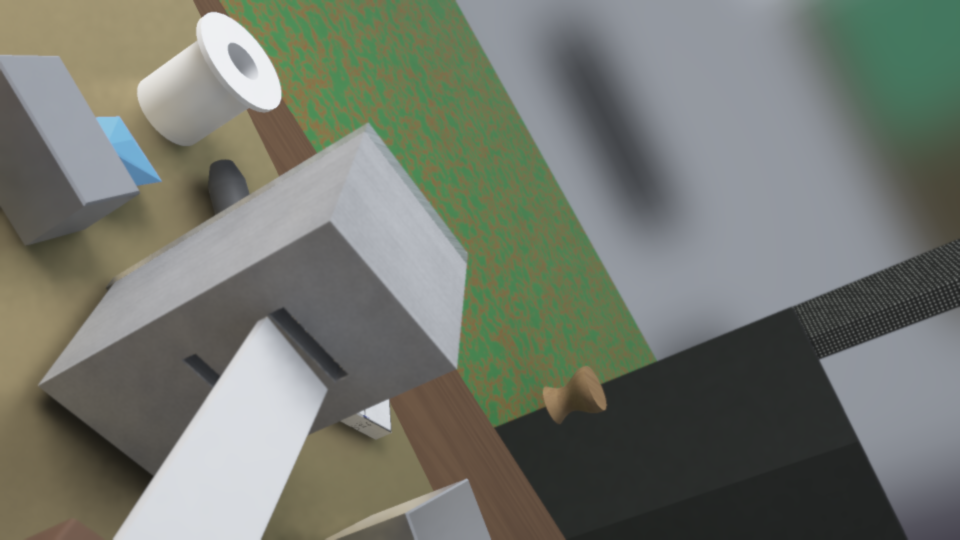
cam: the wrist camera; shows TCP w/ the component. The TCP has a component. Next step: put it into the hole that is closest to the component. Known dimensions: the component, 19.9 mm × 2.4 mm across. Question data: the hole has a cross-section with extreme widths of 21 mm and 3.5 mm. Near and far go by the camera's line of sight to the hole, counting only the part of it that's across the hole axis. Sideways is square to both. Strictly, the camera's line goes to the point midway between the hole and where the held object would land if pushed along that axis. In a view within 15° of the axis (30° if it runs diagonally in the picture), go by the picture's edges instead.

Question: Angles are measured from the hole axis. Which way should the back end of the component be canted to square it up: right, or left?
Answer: It should be canted right.
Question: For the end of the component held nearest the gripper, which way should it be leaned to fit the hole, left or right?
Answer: right
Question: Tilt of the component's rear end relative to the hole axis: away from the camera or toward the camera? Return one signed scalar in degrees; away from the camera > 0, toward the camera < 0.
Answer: -5
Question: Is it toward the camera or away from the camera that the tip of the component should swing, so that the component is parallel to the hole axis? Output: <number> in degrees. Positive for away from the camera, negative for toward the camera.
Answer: -5
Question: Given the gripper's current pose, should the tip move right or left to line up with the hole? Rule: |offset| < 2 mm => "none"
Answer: Right
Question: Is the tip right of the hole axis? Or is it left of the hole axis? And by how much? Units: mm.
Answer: Left, 2.4 mm
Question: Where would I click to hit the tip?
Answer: (293, 355)
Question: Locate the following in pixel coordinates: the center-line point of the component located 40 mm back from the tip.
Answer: (211, 505)
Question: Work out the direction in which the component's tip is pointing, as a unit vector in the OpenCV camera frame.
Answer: [0.10, -0.48, 0.87]
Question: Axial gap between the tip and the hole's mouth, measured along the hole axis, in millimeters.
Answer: 3.3 mm
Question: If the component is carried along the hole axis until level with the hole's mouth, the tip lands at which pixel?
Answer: (297, 344)
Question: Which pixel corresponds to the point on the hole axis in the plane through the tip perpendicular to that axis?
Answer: (306, 356)
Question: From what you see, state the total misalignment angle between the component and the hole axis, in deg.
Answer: 7°
